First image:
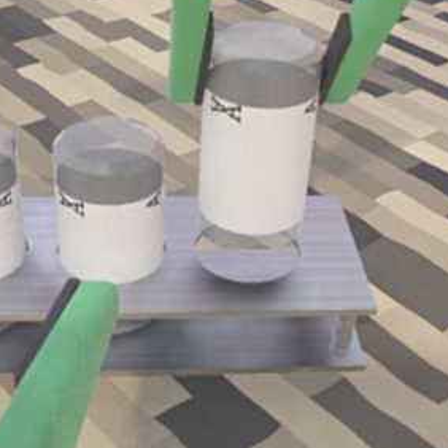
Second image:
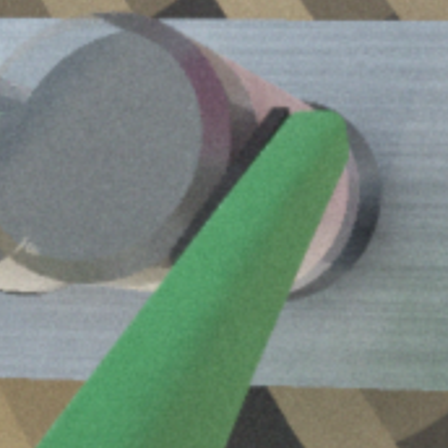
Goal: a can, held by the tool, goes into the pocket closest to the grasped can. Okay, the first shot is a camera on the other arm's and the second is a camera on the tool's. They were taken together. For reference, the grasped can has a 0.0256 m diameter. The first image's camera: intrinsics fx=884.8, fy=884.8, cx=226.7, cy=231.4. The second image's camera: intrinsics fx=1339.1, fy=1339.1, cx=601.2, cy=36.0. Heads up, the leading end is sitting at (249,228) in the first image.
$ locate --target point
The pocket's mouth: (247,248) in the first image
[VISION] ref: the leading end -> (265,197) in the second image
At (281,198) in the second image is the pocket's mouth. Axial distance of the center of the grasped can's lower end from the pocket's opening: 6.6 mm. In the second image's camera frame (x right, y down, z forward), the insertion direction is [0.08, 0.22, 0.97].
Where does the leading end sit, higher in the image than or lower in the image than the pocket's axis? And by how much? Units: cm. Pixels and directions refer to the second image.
0.06 cm lower
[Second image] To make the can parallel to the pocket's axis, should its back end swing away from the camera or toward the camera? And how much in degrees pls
0 degrees
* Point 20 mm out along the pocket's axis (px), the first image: (252,181)
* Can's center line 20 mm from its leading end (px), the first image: (255,158)
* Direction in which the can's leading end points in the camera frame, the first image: [-0.05, 0.82, 0.58]
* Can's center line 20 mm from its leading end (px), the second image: (206,179)
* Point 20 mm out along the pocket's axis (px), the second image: (228,180)
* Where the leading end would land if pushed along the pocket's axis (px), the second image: (281,203)
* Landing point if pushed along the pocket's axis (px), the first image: (247,250)
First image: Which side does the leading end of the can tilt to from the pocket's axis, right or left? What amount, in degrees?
0 degrees
